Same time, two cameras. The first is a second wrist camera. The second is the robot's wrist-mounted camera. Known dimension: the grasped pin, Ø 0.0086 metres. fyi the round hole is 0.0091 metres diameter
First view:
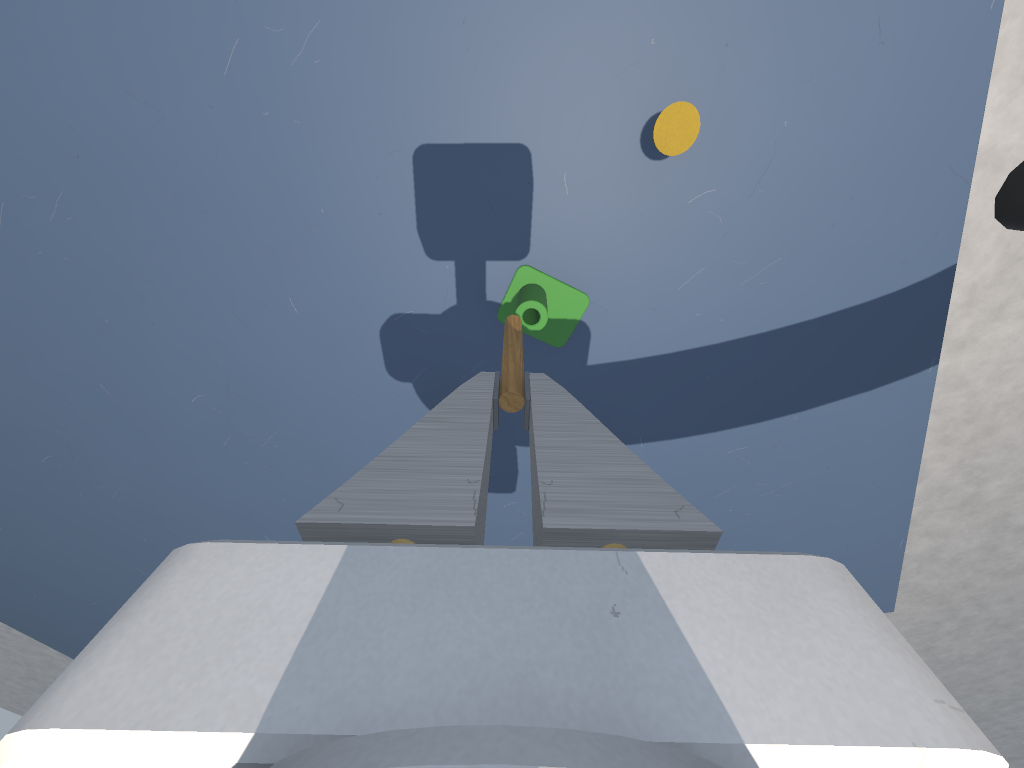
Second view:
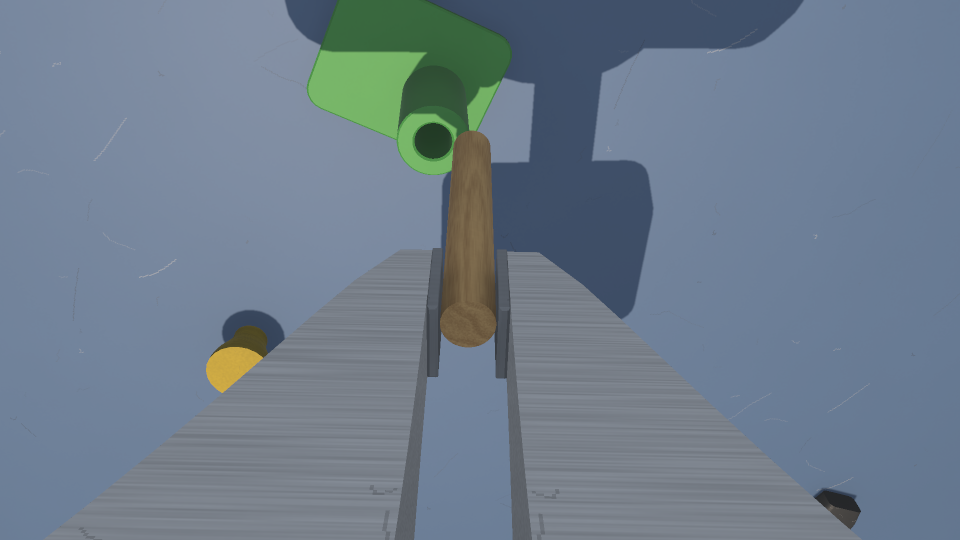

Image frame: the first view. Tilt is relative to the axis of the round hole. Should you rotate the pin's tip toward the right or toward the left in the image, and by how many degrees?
Toward the right, 2.6°
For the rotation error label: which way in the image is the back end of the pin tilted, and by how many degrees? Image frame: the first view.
Right, 2.6°
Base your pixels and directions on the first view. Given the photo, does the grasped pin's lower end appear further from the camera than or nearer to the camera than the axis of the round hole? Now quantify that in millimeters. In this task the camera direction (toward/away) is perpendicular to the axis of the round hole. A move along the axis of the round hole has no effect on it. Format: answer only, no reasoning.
Further, 1.5 mm
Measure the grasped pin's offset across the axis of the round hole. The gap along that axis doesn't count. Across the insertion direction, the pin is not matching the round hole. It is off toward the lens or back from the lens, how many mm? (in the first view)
Back from the lens, 1.5 mm.
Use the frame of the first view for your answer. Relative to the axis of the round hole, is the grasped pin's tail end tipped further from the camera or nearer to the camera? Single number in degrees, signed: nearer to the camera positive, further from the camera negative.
-0.1
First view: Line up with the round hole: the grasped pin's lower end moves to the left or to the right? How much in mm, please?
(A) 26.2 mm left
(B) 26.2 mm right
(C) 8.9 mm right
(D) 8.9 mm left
C
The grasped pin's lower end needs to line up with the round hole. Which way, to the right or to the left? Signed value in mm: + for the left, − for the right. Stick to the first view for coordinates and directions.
-8.9
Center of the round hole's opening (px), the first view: (531, 317)
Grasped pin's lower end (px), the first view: (513, 322)
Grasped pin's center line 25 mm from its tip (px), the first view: (512, 343)
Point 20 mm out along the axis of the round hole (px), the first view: (530, 331)
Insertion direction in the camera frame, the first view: [0.06, -0.50, 0.86]
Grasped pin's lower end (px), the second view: (471, 148)
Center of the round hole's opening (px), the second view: (433, 141)
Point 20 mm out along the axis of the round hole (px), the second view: (432, 175)
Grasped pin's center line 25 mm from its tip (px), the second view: (470, 193)
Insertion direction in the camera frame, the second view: [-0.03, -0.51, 0.86]
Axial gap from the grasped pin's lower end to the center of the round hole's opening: 6.5 mm
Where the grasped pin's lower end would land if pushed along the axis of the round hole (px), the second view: (470, 138)
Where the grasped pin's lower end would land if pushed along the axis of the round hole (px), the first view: (514, 318)
